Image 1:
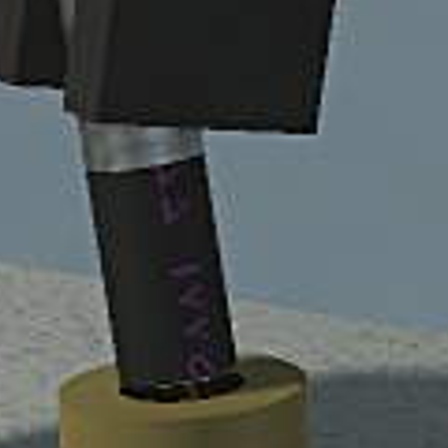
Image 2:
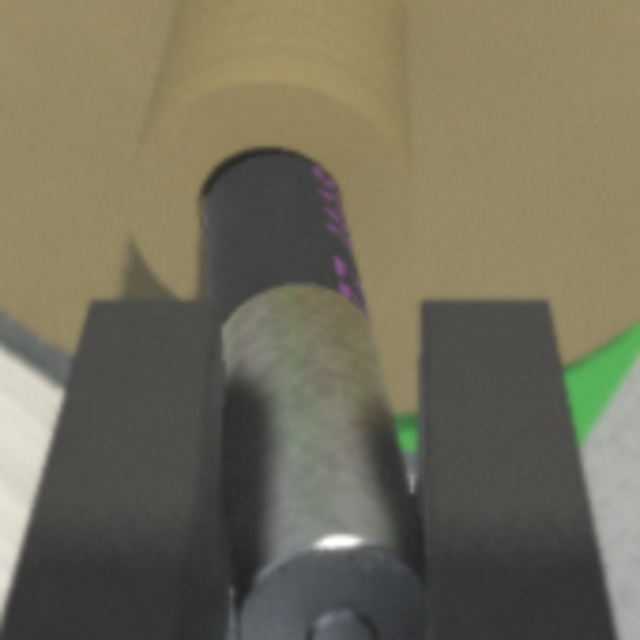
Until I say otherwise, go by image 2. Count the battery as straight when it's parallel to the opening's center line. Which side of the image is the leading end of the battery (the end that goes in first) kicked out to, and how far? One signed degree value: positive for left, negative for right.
7°

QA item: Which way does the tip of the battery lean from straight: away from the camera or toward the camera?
The tip leans 4° away from the camera.
